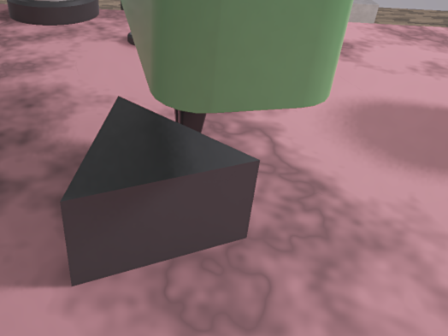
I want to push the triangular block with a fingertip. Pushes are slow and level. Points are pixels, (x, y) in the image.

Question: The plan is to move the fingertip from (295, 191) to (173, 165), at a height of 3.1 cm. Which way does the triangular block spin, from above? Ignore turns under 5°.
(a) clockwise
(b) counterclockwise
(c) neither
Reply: b
